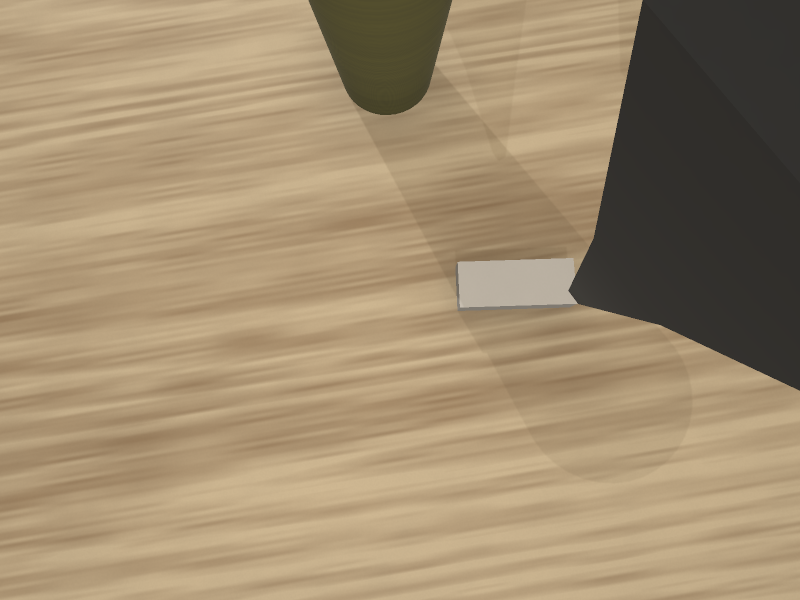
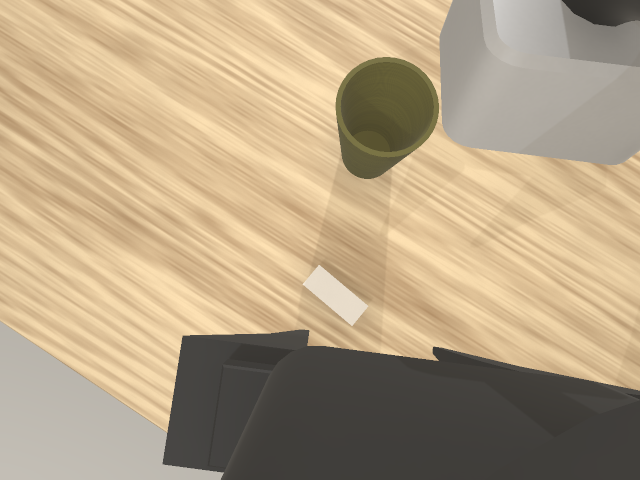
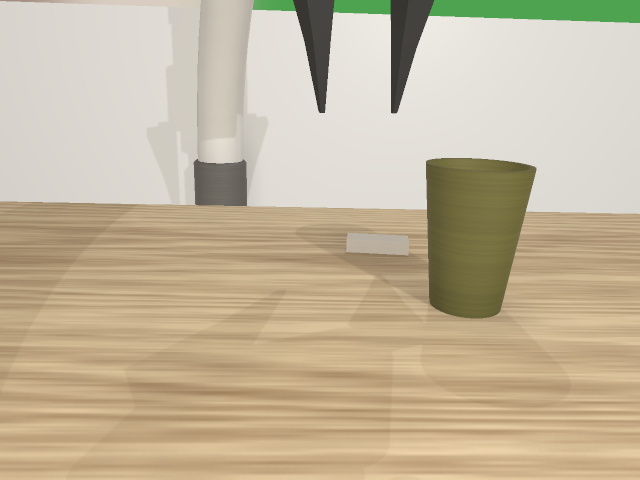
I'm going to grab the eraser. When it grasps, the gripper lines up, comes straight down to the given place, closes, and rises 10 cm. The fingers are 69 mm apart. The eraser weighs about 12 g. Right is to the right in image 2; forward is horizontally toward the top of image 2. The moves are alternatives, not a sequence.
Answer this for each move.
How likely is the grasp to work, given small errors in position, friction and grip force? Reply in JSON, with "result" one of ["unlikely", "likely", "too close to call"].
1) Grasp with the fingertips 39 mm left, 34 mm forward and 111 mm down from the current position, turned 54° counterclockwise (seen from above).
{"result": "unlikely"}
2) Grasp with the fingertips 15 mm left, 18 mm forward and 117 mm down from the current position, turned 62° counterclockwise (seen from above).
{"result": "likely"}
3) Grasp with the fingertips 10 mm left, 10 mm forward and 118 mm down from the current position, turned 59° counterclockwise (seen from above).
{"result": "likely"}
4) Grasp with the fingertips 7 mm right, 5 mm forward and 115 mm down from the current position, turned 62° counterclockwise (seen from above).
{"result": "likely"}
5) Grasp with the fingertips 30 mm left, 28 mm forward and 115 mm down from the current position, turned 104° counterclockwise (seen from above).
{"result": "too close to call"}
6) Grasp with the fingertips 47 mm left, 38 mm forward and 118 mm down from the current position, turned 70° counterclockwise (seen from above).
{"result": "unlikely"}
